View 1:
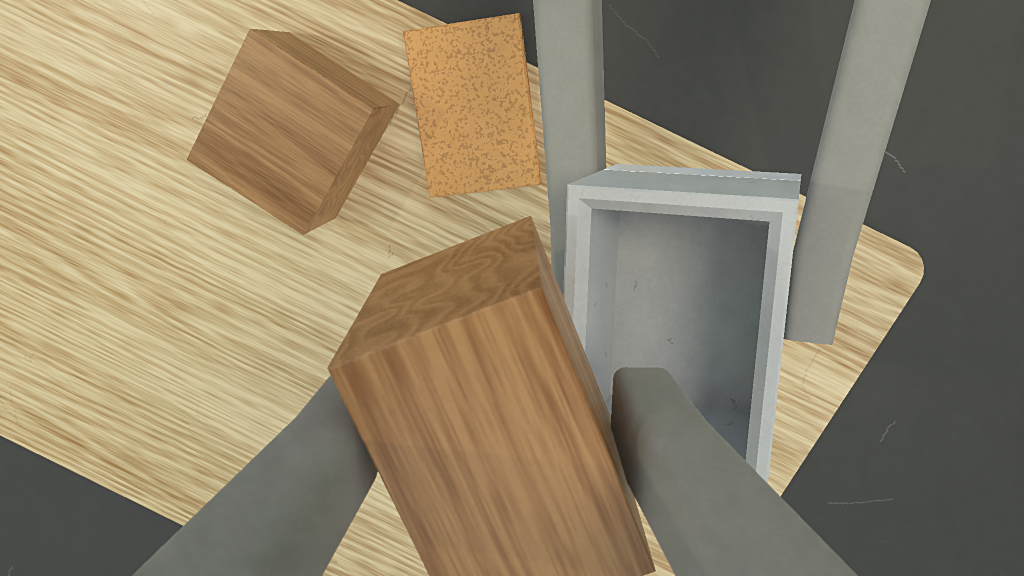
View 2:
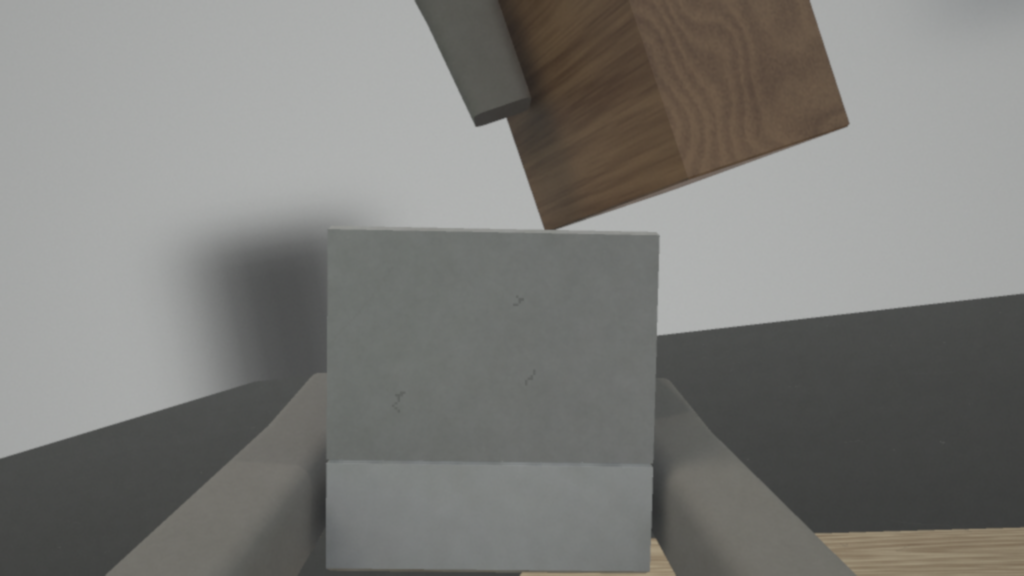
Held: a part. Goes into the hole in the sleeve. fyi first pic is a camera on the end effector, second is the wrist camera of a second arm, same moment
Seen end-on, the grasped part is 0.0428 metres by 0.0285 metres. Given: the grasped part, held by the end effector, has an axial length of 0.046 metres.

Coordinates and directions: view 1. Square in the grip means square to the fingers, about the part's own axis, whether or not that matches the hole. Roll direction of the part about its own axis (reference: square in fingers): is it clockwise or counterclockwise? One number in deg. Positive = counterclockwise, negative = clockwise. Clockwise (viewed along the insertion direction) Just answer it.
22.5
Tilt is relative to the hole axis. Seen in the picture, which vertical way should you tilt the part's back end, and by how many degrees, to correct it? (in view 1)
Up, 1.8°
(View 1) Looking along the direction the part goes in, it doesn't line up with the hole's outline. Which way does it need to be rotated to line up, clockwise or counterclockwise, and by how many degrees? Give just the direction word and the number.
clockwise 22.5
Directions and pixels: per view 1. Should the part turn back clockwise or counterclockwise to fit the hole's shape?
clockwise
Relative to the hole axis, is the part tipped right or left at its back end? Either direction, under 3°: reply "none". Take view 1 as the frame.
right
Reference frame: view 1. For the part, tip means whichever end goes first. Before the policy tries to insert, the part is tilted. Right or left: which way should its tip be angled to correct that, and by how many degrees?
Right, 19.9 degrees
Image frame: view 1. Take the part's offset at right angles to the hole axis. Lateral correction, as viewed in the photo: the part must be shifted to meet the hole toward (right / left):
Right
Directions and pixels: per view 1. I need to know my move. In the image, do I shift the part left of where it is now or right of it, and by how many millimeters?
Right of it, 28.9 mm
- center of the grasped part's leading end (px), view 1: (500, 350)
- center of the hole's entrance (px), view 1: (666, 341)
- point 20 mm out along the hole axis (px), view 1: (646, 378)
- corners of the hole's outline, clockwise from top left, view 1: (588, 210), (768, 223), (744, 470), (578, 442)
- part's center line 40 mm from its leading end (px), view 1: (498, 453)
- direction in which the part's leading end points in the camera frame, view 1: [-0.01, -0.27, 0.96]
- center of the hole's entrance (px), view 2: (494, 231)
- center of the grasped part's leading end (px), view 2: (680, 185)
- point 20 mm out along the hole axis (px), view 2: (496, 97)
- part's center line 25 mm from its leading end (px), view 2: (629, 31)
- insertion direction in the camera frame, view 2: [-0.02, 1.00, 0.06]
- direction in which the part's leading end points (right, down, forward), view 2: [0.32, 0.95, 0.04]
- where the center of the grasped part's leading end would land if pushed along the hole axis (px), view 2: (679, 235)
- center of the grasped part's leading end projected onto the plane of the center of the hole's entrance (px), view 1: (514, 338)
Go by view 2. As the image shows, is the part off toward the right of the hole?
Yes
